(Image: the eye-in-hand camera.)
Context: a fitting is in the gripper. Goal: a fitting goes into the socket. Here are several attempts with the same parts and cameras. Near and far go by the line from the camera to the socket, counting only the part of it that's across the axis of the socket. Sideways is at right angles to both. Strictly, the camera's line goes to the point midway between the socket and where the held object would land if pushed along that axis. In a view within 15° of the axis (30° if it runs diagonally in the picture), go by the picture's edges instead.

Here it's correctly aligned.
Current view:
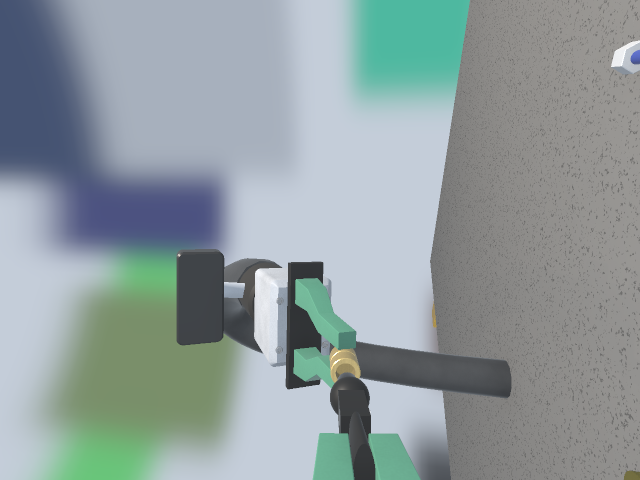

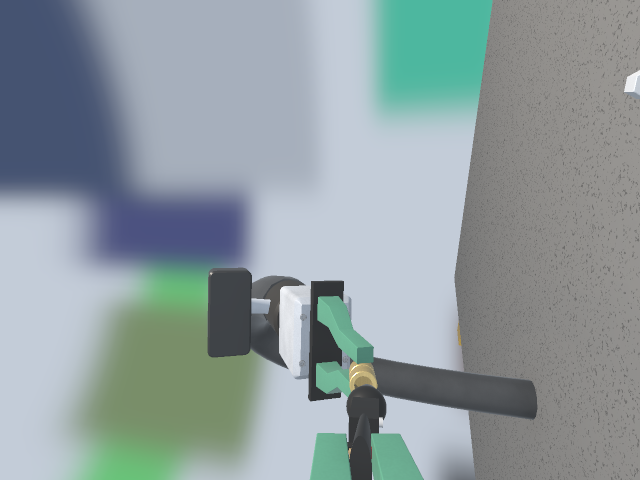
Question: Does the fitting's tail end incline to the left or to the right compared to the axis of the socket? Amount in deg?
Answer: left, 5°

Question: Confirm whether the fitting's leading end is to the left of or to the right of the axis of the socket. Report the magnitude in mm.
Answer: right, 1.3 mm
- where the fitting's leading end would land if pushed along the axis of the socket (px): [364, 374]

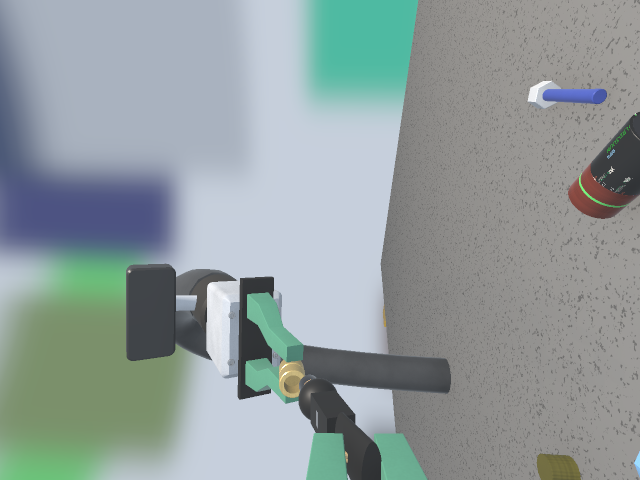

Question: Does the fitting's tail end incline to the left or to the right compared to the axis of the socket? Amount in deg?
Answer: right, 10°

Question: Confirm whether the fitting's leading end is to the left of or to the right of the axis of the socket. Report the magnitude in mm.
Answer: right, 7.2 mm
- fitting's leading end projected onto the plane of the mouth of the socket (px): [303, 362]

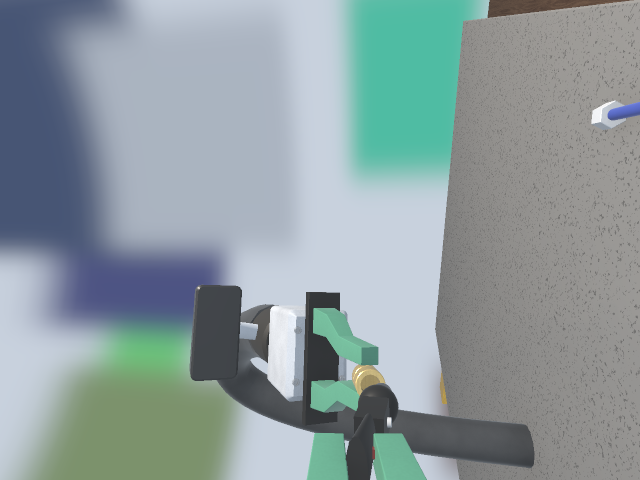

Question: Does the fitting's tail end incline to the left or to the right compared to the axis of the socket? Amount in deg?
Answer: left, 15°

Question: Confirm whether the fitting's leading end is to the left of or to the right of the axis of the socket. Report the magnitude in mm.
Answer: right, 3.5 mm
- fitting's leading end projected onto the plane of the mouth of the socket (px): [378, 387]

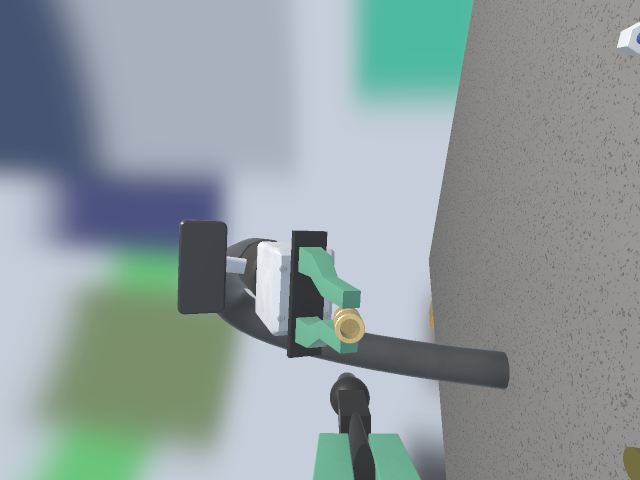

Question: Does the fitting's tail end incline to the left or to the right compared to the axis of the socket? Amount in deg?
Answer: 0°

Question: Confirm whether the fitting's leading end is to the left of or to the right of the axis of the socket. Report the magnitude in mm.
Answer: left, 7.0 mm
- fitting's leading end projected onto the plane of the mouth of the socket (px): [345, 373]

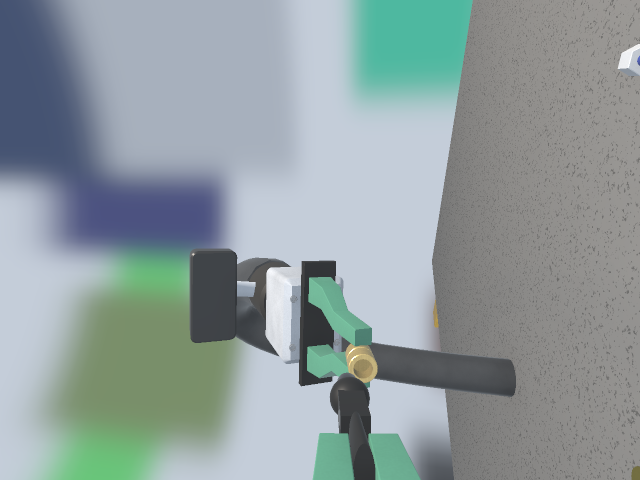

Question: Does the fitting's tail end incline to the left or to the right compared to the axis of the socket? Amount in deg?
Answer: 0°

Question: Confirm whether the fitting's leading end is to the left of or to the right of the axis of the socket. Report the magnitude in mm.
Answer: left, 8.8 mm
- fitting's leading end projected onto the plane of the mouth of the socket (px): [345, 370]

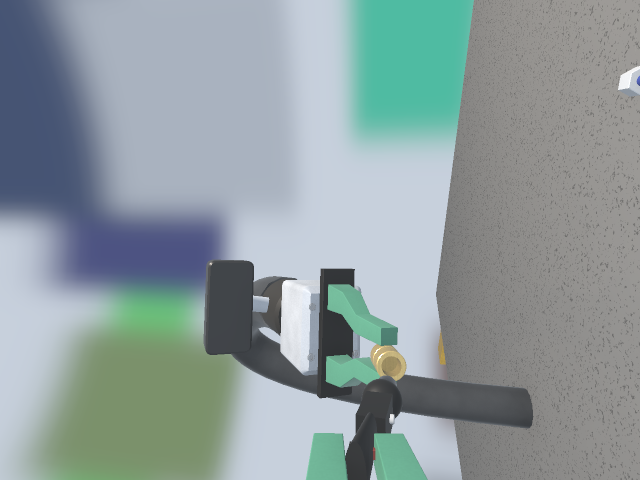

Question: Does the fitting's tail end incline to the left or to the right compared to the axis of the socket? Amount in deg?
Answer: left, 17°

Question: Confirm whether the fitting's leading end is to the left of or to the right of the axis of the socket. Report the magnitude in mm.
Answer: left, 4.4 mm
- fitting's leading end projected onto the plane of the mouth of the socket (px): [382, 377]

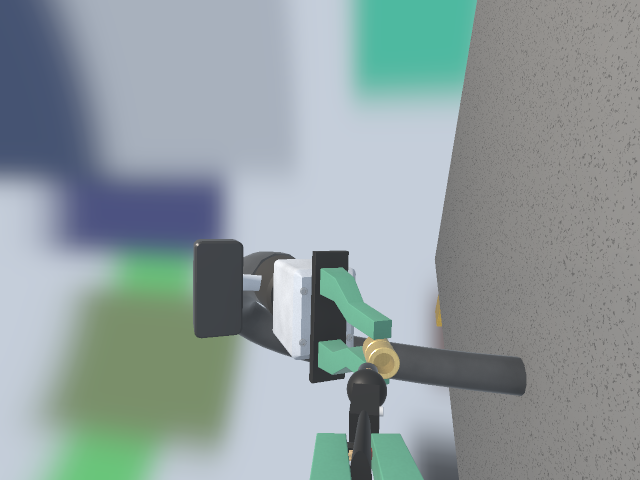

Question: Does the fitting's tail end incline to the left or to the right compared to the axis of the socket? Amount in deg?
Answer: left, 10°

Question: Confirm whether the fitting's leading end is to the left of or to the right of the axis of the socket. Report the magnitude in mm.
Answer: left, 8.0 mm
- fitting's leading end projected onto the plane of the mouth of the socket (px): [367, 370]
